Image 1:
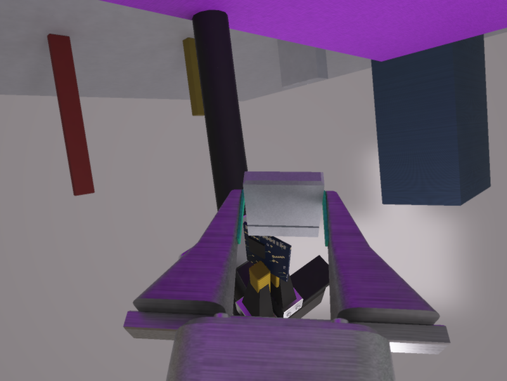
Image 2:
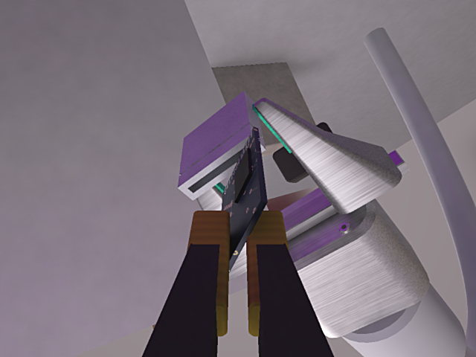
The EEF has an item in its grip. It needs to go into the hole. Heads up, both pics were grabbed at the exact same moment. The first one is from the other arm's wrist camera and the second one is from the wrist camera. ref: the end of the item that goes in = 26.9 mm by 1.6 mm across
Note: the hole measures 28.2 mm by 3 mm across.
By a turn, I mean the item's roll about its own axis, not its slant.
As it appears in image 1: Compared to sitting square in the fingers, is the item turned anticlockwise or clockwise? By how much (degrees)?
anticlockwise, 22°
